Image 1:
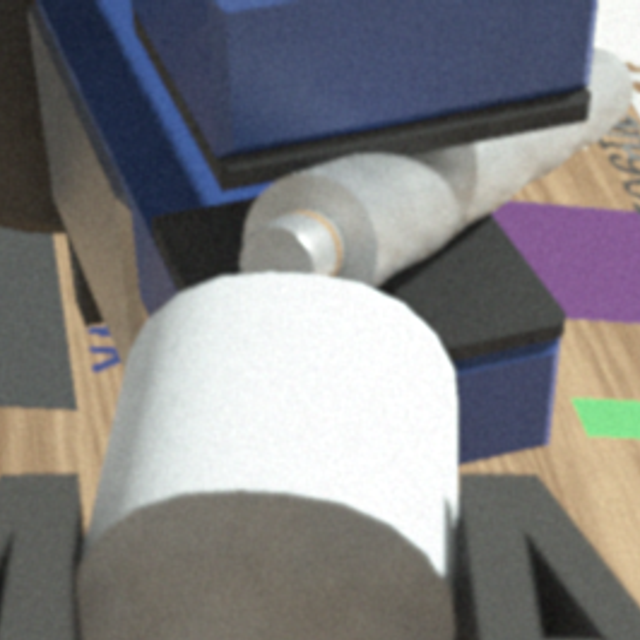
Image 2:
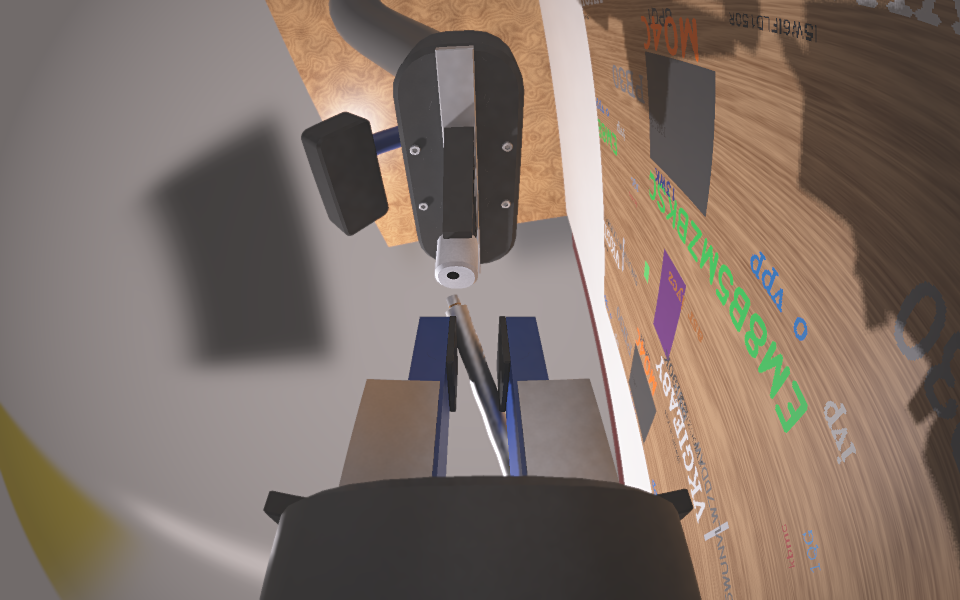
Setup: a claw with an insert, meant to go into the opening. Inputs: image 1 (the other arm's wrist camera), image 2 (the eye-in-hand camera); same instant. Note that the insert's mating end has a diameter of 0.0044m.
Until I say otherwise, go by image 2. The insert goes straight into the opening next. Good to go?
No. Swing the insert's back end 21° left and 18° toward the camera, pivoting on its leading end. Then push it straight in.
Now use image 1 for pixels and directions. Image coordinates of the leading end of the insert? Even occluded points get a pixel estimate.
(277, 266)
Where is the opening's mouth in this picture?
(262, 375)
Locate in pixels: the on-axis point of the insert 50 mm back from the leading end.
(528, 125)
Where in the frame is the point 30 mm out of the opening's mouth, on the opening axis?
(304, 74)
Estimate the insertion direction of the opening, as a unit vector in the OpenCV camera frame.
[-0.08, 0.71, -0.70]
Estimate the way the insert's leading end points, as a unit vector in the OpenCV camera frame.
[-0.39, 0.39, -0.83]
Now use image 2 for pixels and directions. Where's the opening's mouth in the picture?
(453, 275)
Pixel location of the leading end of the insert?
(451, 296)
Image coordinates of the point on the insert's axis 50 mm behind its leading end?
(501, 434)
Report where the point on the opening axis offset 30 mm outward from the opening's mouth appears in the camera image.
(450, 351)
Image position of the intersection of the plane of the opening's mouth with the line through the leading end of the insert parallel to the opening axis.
(452, 275)
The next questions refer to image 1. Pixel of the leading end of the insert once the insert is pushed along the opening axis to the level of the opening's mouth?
(261, 373)
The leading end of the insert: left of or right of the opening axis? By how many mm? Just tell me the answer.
0.0 mm
